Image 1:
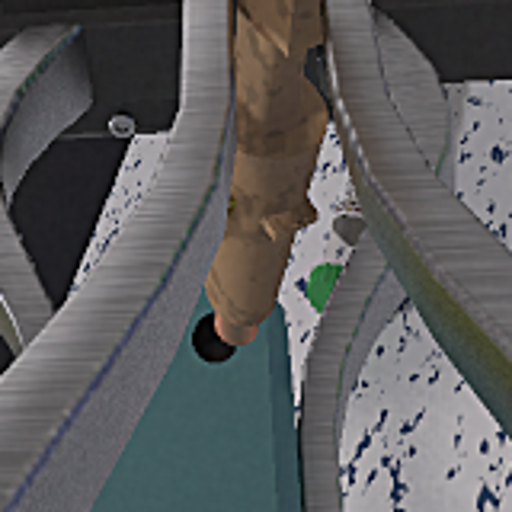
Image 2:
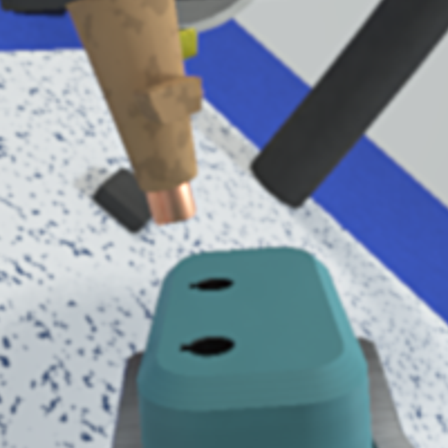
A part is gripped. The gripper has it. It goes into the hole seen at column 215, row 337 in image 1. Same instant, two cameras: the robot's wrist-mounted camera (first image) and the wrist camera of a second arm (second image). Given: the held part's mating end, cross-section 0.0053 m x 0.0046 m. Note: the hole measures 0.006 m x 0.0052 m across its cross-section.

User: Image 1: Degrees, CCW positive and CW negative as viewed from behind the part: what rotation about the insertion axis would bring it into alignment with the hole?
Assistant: -31°
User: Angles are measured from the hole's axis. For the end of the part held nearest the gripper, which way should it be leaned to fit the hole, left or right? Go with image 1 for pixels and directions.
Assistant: left
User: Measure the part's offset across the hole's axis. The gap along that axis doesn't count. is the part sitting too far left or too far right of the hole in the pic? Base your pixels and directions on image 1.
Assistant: too far right
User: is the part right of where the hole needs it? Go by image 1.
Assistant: yes
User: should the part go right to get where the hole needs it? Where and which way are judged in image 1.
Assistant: no
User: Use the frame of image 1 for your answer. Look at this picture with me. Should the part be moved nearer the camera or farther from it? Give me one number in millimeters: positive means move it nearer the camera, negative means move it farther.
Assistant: -7.4 mm
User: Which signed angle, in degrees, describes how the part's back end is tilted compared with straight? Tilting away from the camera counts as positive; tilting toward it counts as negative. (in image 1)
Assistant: +5°
